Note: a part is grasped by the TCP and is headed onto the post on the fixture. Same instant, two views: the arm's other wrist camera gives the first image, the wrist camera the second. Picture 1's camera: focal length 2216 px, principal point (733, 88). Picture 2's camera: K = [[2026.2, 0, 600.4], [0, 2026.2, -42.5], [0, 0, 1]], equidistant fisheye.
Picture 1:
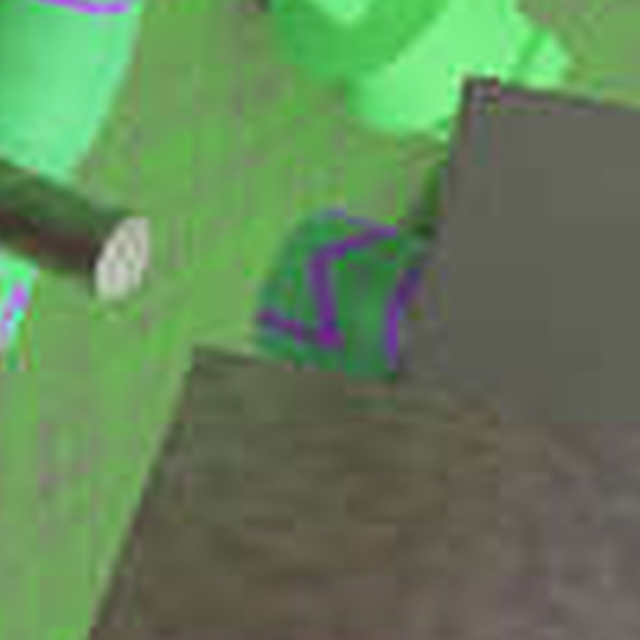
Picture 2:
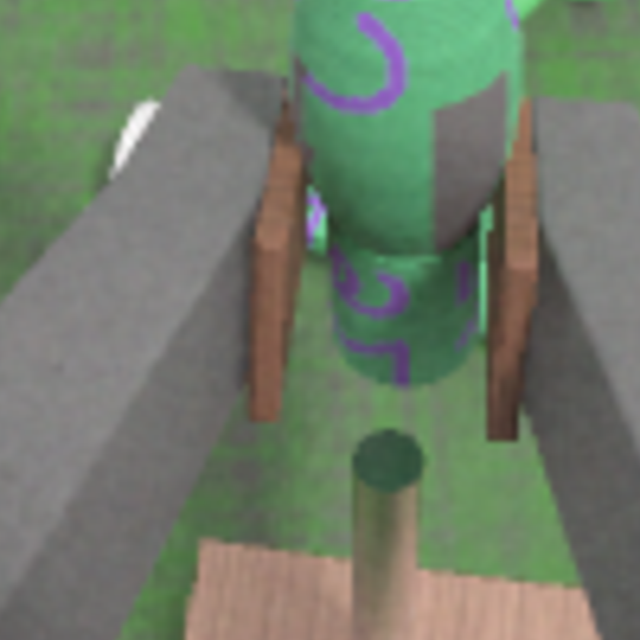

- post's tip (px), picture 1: (124, 257)
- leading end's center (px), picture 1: (300, 286)
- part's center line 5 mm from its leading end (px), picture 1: (368, 310)
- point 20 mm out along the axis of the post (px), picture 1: (395, 374)
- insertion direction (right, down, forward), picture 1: [-0.89, -0.33, 0.30]
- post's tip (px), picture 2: (388, 460)
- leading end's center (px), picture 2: (405, 328)
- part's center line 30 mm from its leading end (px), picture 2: (405, 57)
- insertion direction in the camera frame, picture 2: [-0.10, 0.68, 0.73]
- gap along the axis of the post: 0.0090 m
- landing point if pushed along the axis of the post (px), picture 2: (402, 389)
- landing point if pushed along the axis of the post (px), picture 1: (185, 237)
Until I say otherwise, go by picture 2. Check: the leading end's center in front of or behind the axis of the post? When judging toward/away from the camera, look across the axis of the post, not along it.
behind
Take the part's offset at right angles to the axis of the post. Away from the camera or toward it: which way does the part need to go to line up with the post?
toward
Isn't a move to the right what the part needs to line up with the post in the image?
No
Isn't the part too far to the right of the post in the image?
Yes
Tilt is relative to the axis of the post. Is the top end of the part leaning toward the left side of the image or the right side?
Left side
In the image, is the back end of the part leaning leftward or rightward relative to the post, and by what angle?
Leftward, 2°
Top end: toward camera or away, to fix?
toward
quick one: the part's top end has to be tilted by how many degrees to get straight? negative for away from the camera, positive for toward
+2°
